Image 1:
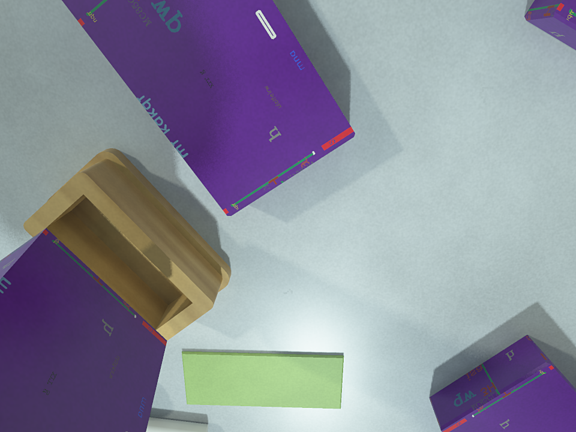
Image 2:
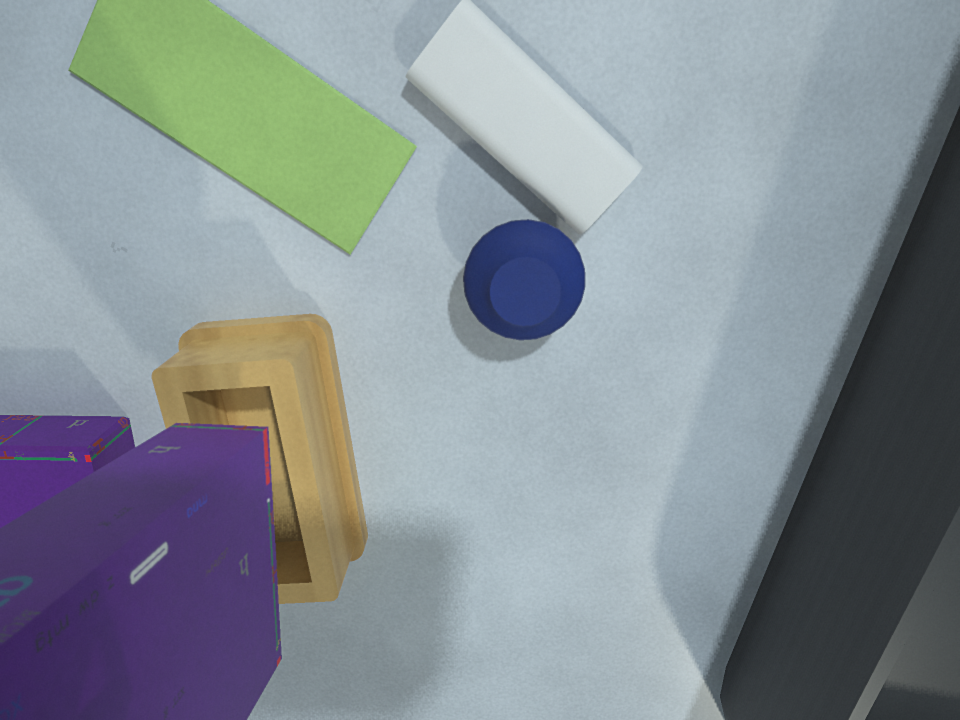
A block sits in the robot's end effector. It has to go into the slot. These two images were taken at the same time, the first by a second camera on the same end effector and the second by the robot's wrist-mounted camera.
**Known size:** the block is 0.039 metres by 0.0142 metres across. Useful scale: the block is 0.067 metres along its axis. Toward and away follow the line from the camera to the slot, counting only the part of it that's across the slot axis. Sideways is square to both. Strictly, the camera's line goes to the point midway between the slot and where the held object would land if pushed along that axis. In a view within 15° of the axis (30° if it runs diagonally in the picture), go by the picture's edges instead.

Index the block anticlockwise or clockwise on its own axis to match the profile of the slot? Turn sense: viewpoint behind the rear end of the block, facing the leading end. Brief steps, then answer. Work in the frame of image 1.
Across its leading end, its midline runs from x=26, y=245 to x=143, y=350
Matched to the slot, that would run from x=20, y=250 to x=149, y=346
So it's rolled about 5° clockwise
Final answer: anticlockwise

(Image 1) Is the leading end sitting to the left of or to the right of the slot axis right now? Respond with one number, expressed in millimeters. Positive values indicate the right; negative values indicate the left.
-0.4

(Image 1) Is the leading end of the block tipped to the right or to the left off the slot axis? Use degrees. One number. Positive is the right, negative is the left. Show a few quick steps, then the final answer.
Leading end at x=89, y=301
30 mm back along its center line: x=34, y=406
If it were straight, that would be at x=9, y=396
The difference has a component of 26.3 px to the right
At about 5.96 px/mm, that's 26.3 / 5.96 = 4.4 mm
Its rear end leans asin(4.4 / 30) = 8° that way, so its leading end points to the left
Final answer: -8

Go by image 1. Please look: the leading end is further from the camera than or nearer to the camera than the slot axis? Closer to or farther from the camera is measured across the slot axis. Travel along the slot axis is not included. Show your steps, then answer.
Image 1: leading end at x=89, y=301, slot at x=121, y=266
Image 2: leading end at x=233, y=542, slot at x=250, y=492
Let g be the gap along the axis, d the offset away from image 1's camera, and s the offset to the right in image 1
s ≈ -0.4 mm
In image 1 it looks 10.5 mm out along the axis: 0.58 g + 0.82 d = 10.5
In image 2 it looks 7.7 mm out along the axis: 0.61 g - 0.6 d - 0.53 s = 7.7
Solving: g = 14.7 mm, d = 2.4 mm
Final answer: further
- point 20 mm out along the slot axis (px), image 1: x=86, y=308
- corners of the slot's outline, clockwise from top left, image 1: x=45, y=228, x=83, y=194, x=192, y=303, x=154, y=331
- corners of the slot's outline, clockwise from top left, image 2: x=182, y=392, x=269, y=385, x=312, y=582, x=233, y=586
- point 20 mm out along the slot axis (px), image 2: x=203, y=564
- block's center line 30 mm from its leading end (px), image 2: x=116, y=670
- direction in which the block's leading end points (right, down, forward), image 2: [0.09, -0.22, 0.97]
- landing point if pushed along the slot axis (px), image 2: x=264, y=491
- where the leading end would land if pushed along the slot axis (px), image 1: x=114, y=272

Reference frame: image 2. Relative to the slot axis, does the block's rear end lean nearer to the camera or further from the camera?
nearer

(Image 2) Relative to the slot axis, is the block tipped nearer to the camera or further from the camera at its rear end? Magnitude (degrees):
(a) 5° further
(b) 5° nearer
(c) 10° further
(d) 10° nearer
b
